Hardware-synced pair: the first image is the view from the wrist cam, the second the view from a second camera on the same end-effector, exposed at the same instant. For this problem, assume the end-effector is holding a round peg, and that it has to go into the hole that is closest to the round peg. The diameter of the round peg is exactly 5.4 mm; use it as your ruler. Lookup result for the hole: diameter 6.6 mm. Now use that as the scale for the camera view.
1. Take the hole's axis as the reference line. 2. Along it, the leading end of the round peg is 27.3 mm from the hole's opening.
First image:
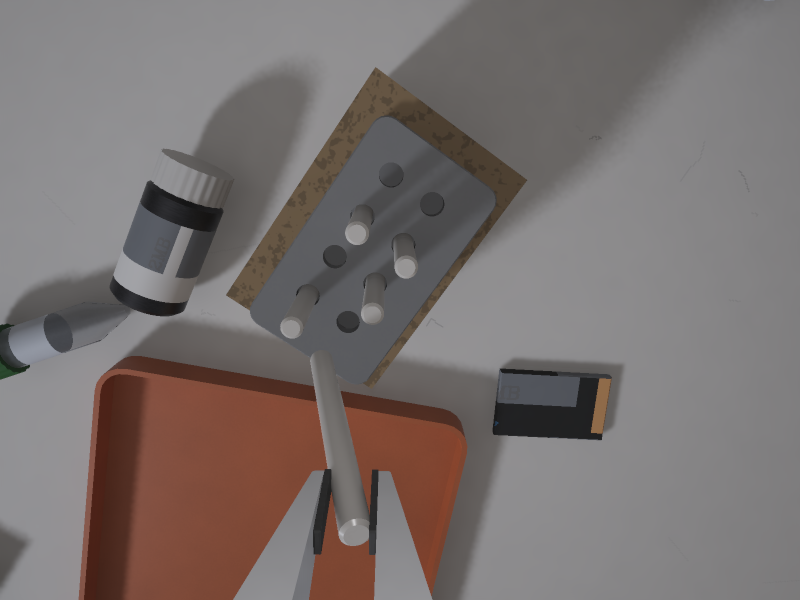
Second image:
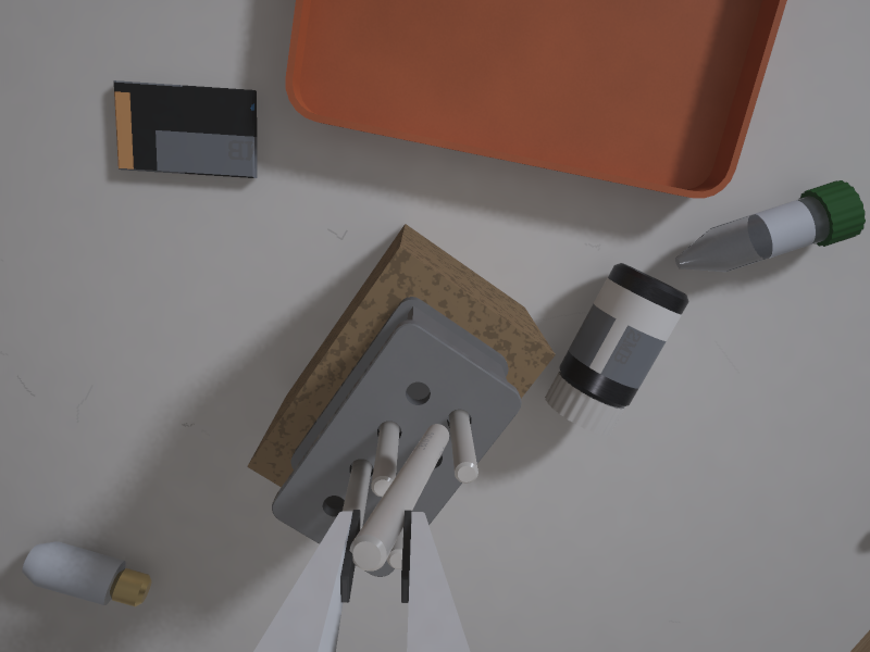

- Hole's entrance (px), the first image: [348, 322]
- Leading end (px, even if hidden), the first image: [321, 358]
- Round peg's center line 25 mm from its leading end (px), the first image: [332, 416]
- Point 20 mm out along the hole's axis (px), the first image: [342, 345]
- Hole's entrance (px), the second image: [418, 393]
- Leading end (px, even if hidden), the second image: [438, 434]
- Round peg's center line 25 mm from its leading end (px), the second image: [415, 473]
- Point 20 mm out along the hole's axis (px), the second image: [417, 424]
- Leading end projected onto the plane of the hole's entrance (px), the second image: [435, 391]
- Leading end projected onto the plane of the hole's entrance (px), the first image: [331, 324]

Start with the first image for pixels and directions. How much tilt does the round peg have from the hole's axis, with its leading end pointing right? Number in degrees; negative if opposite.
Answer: -13

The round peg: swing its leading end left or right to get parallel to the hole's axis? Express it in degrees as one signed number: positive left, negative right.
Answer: -13

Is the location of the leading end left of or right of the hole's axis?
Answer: Left

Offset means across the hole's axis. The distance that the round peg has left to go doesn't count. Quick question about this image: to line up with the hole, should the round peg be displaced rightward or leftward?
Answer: It should be displaced rightward.

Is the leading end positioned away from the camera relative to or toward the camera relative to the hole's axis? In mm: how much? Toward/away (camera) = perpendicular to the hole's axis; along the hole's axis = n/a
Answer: Away, 1.9 mm

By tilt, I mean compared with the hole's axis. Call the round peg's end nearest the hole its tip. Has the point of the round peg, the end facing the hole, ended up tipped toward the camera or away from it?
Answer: Toward the camera

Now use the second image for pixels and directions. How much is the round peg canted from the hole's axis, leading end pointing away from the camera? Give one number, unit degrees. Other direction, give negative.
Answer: 8

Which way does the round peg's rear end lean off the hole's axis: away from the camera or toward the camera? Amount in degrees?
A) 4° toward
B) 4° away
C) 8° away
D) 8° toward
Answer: D

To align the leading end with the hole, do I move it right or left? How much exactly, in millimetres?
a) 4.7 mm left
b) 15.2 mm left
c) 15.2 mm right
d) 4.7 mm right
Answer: a

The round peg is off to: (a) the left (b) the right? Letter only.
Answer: b
